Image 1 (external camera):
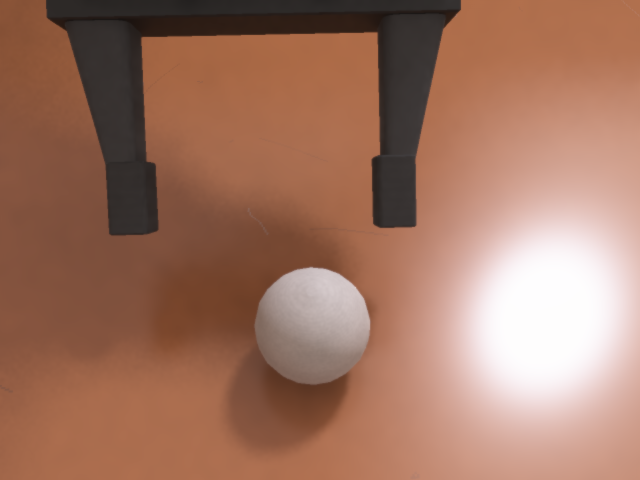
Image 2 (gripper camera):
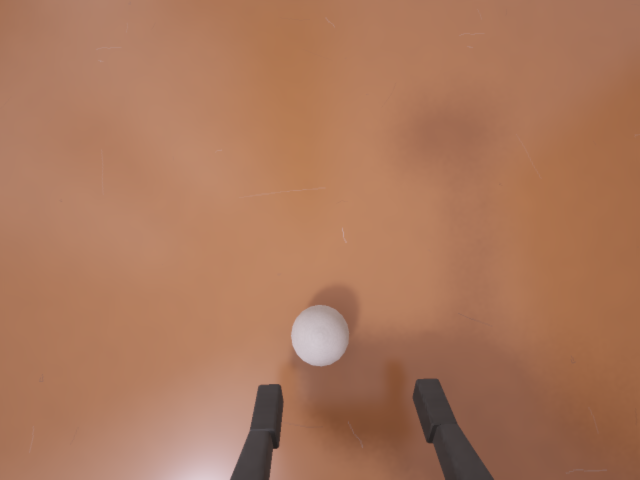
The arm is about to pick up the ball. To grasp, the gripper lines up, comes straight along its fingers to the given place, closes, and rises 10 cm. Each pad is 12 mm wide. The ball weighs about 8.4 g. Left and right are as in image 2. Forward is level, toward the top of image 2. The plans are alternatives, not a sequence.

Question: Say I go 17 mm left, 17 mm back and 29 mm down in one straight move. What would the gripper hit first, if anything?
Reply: The table

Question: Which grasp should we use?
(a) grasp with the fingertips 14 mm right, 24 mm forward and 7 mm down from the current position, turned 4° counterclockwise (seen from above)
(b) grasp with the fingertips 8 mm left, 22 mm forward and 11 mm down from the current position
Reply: (b)

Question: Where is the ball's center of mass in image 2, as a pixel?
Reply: [320, 334]

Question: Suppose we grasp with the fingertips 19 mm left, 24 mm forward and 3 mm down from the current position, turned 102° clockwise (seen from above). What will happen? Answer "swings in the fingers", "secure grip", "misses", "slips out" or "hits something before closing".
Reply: slips out

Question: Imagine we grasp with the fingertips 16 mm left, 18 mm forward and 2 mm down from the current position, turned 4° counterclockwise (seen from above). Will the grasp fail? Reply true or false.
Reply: true

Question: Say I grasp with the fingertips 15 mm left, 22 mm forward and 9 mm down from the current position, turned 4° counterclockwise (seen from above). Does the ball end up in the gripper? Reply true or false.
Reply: true
